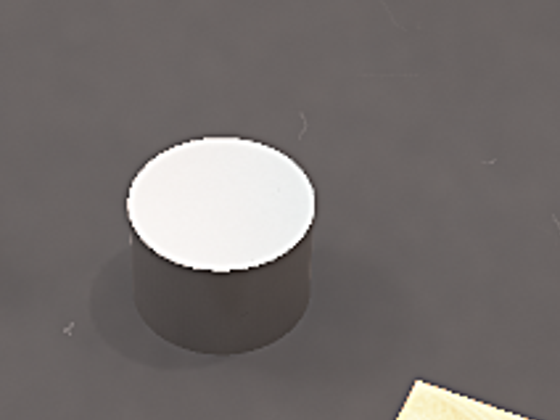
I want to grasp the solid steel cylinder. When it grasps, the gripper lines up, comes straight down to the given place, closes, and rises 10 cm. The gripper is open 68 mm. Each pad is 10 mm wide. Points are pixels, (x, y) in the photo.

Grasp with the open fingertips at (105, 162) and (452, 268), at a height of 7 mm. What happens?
It slips out as the fingers close.
